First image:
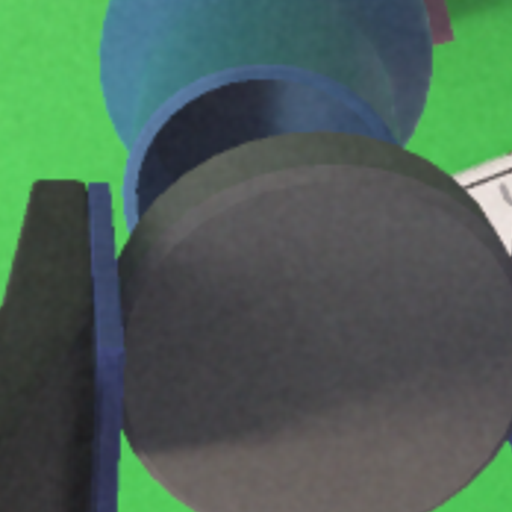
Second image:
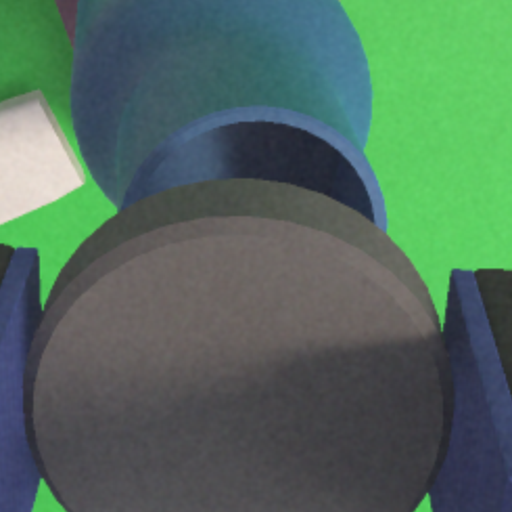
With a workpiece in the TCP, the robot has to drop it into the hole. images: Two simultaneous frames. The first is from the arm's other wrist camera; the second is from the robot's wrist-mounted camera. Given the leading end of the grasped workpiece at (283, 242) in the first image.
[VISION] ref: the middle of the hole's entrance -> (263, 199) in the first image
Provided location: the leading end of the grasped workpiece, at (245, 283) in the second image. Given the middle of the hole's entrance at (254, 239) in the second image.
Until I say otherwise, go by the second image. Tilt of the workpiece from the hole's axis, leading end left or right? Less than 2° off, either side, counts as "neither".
Right
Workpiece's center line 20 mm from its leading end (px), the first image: (314, 343)
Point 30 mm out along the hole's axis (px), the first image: (264, 343)
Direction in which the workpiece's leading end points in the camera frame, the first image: [0.05, -0.37, 0.93]
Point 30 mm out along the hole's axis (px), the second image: (290, 395)
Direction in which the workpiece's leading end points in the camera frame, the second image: [-0.02, -0.51, 0.86]
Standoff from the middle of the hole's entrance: 9.7 mm
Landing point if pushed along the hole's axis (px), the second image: (236, 240)
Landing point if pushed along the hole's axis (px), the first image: (282, 200)
